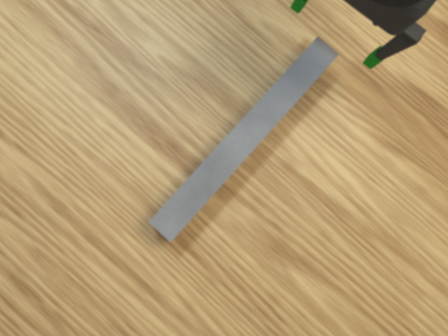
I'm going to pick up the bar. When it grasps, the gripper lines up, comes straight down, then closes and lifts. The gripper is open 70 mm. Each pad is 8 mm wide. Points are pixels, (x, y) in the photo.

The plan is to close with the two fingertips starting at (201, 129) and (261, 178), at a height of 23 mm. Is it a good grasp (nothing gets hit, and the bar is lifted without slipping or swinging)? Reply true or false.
true
